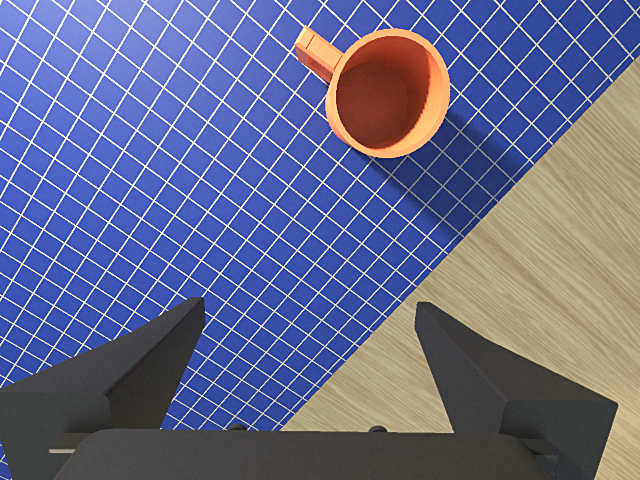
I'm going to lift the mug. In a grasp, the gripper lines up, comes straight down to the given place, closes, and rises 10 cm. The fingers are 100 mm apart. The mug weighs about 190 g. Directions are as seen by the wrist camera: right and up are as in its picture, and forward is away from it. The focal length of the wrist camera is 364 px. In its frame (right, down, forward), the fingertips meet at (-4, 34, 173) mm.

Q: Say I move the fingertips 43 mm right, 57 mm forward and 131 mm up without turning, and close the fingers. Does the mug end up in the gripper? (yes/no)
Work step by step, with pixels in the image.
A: Open fingertips: (301, 83) and (459, 88)
Their height above the table: 65 mm
Way in: clear.
The fingers overlap it by 25 mm from their tips.
Width at the pads: 68 mm
Once gripped, the pads press on it head-on.
Weight: about 190 g
Center of mass: (368, 96), 6 mm horizontally from the middle of where it's gripped
The pads can hold that.
Answer: yes
